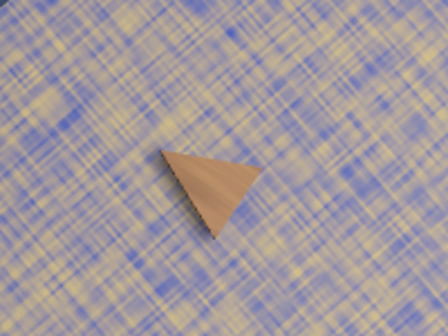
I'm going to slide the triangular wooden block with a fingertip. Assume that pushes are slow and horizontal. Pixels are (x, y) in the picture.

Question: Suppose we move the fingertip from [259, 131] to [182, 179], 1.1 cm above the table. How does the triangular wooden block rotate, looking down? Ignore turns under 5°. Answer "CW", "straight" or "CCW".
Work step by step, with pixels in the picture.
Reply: In the picture, it goes mostly left.
The center of mass is at [212, 186].
The push's line passes above the center of mass.
Pushing left, above the center of mass, turns it counterclockwise.
Answer: CCW
